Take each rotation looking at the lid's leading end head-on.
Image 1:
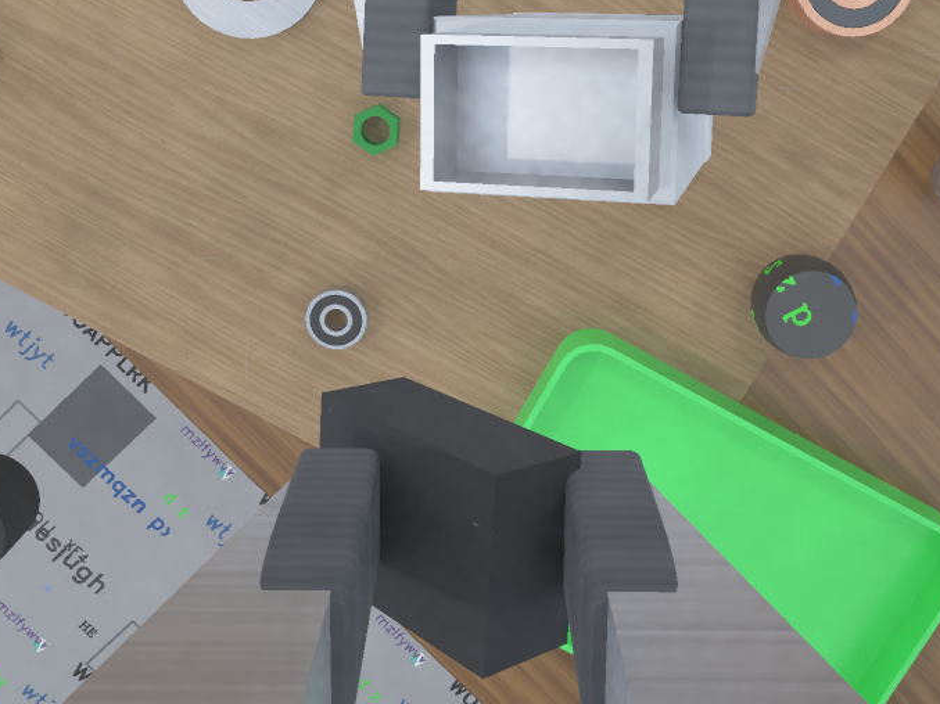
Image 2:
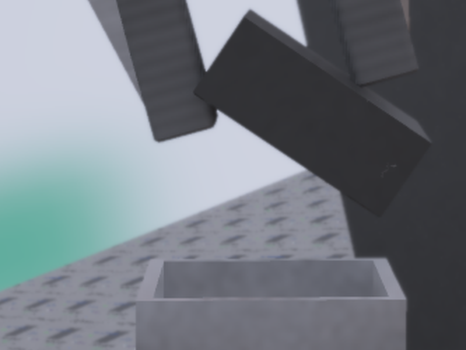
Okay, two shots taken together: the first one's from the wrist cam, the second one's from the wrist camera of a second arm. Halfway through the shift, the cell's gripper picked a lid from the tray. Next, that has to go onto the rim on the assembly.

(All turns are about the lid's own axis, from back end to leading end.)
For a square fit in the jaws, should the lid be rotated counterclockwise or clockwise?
Clockwise
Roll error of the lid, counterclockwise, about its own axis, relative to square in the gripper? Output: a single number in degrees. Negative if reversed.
4
